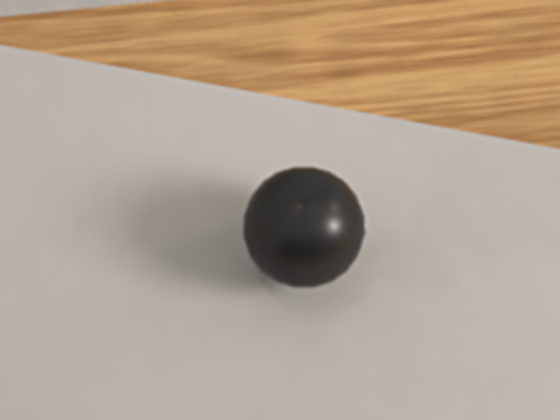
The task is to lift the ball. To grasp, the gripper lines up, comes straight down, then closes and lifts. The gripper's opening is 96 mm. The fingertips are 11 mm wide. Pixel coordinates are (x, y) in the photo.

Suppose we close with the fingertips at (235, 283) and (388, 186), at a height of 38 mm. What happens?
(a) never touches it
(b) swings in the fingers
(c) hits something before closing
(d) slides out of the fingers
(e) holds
e
